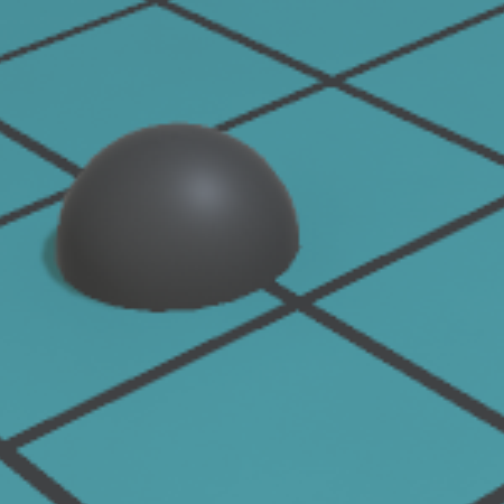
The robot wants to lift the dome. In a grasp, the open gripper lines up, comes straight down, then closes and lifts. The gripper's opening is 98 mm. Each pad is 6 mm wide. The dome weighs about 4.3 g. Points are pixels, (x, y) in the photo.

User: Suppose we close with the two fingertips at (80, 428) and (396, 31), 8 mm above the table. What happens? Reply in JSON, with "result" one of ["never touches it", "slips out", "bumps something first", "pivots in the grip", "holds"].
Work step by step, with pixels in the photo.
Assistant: Way in: clear.
The fingers overlap it by 5 mm from their tips.
They meet a corner or a slope.
That's too steep for friction to hold.
Answer: {"result": "slips out"}
